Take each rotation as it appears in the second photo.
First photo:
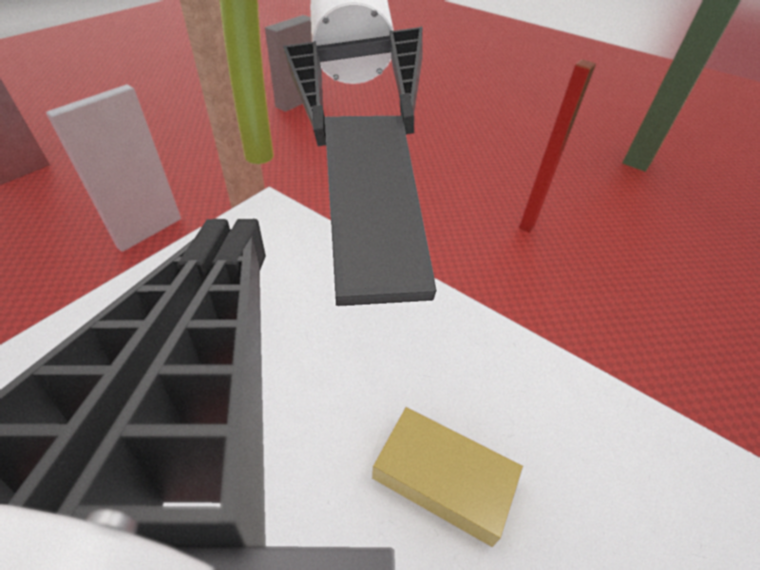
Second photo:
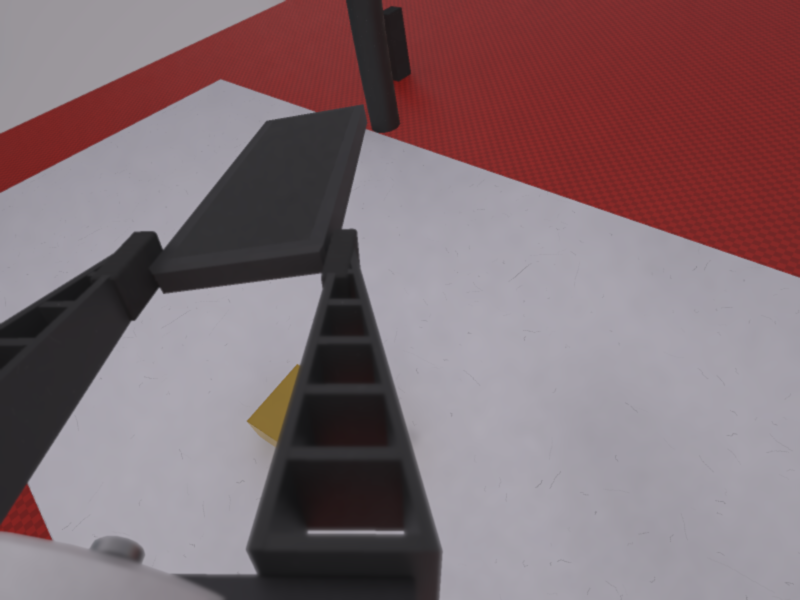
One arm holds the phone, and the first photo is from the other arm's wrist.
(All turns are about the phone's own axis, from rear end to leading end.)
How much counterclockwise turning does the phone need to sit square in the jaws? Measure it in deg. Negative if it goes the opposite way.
-8
